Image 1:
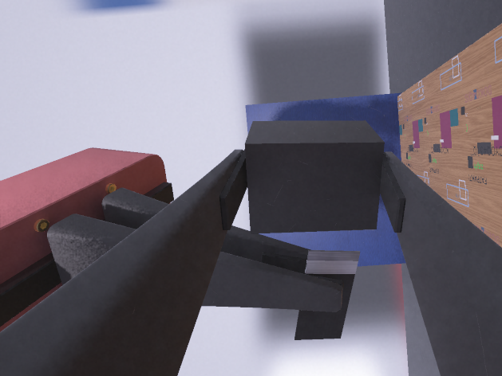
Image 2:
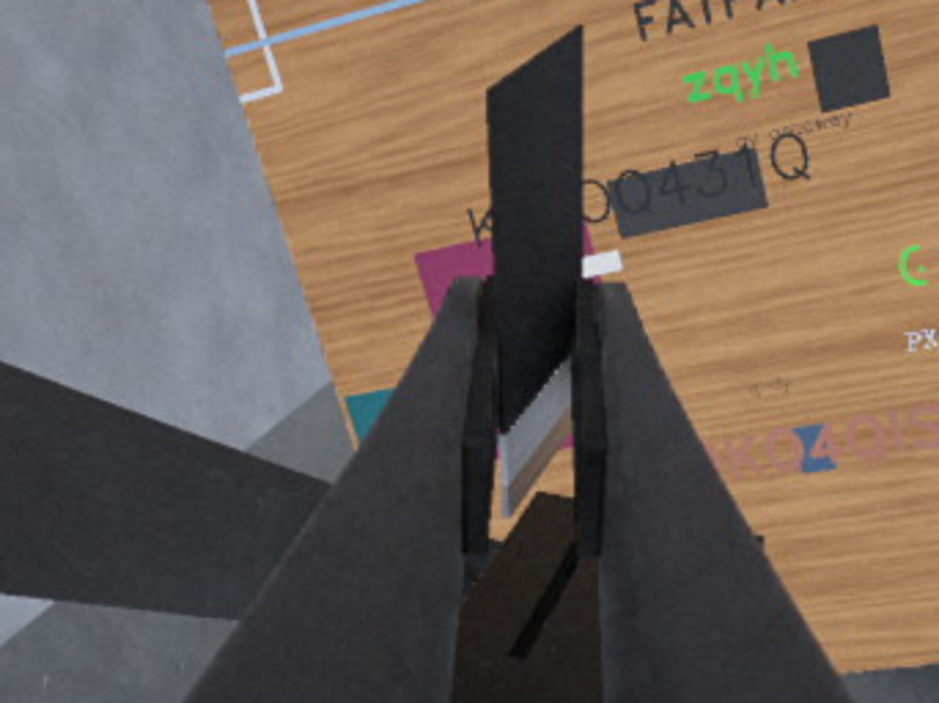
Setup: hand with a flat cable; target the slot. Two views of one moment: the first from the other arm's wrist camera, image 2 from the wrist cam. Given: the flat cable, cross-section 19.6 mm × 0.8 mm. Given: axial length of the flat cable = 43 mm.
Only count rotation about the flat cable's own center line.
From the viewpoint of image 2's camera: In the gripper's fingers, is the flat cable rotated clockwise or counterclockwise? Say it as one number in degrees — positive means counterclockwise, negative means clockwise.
-23
